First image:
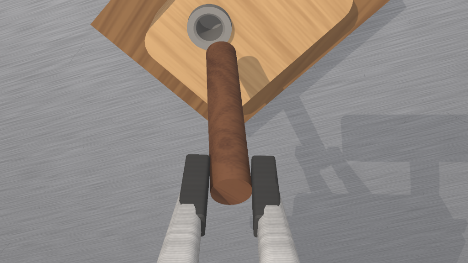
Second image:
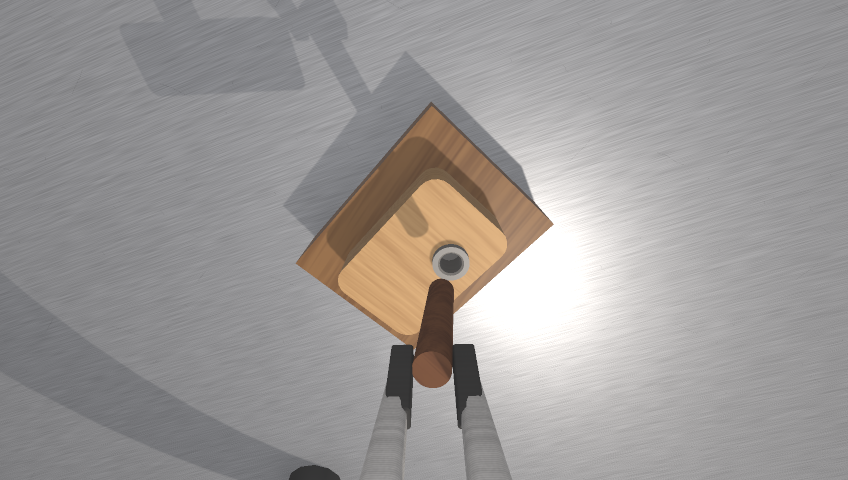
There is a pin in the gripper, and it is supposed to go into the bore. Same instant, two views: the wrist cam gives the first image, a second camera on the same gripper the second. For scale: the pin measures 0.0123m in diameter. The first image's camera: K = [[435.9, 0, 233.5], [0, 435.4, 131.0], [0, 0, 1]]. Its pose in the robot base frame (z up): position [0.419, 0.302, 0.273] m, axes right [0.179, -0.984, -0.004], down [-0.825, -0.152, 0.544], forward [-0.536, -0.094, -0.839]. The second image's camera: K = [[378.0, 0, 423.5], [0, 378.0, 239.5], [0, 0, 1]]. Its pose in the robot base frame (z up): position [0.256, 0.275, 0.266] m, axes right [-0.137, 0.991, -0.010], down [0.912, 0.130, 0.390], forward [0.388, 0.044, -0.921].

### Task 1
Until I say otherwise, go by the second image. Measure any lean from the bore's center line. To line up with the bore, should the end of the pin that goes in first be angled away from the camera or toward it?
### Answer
toward
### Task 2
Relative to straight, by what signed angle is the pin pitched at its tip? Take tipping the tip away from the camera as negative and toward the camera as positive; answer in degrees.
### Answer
-11°
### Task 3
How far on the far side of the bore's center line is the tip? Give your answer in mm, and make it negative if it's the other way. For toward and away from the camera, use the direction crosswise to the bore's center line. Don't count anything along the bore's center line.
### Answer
-1
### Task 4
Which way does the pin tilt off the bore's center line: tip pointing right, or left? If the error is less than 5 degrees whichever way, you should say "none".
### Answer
none
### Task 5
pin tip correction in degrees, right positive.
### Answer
-3
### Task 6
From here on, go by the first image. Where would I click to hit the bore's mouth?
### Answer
(209, 29)
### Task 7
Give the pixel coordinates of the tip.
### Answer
(221, 54)
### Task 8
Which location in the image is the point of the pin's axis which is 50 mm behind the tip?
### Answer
(227, 141)
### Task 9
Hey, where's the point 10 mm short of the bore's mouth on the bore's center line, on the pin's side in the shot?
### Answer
(208, 36)
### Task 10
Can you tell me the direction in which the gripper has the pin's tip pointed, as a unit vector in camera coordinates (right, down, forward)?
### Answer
[-0.06, -0.69, 0.72]
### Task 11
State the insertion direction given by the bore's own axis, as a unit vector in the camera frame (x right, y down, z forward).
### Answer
[0.00, -0.54, 0.84]
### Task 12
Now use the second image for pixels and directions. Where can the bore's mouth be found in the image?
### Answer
(450, 264)
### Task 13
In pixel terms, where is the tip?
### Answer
(441, 290)
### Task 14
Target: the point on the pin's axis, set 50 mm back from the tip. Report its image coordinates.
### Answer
(435, 338)
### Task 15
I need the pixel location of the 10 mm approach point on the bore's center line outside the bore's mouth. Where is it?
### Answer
(452, 272)
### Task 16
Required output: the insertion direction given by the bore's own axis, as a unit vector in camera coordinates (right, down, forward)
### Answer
[0.01, -0.39, 0.92]
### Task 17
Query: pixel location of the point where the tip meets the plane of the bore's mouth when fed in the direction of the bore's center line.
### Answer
(439, 264)
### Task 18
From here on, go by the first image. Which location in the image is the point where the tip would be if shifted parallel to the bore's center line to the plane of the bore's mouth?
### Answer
(222, 29)
